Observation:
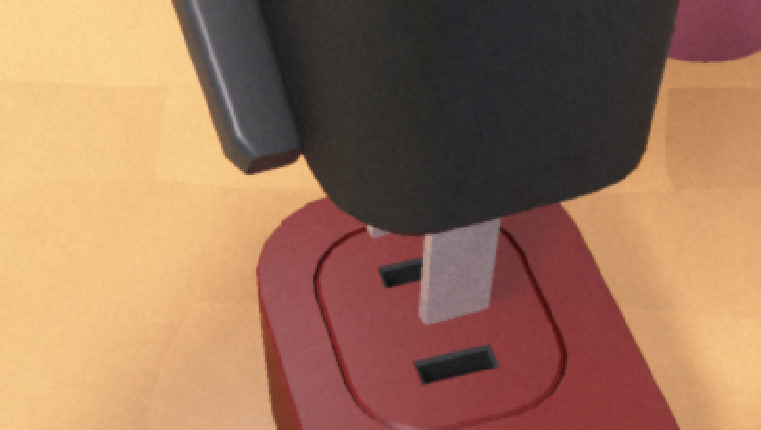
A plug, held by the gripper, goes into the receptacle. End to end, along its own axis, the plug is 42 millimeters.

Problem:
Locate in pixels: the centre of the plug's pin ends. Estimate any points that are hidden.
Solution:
(425, 270)
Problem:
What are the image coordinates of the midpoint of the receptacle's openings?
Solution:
(436, 315)
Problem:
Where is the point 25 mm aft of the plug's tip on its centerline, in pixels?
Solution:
(443, 36)
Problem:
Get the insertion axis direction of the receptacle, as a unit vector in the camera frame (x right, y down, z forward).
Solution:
[0.05, 0.55, 0.83]
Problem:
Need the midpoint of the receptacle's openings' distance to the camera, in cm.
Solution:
13.2 cm
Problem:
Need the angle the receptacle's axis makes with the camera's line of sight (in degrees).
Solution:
40°
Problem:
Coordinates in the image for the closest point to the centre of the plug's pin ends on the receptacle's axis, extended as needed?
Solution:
(439, 264)
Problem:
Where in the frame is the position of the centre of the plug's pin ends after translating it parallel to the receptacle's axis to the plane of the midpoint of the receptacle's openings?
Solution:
(423, 321)
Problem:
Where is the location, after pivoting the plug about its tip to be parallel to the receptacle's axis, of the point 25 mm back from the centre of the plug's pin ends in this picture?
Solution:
(435, 57)
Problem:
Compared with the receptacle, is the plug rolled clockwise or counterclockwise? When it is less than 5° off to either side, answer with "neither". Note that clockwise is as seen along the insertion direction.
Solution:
counterclockwise
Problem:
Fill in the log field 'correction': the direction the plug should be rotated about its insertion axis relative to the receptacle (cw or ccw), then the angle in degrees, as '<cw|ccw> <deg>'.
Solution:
cw 6
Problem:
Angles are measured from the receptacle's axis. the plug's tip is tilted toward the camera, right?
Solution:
yes
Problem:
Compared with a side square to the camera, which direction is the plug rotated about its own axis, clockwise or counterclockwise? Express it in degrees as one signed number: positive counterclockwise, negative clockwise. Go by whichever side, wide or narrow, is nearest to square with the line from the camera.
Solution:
26
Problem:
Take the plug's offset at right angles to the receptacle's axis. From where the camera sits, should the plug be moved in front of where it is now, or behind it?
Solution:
behind
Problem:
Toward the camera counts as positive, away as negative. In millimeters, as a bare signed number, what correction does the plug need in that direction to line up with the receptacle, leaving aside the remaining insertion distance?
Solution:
-0.8
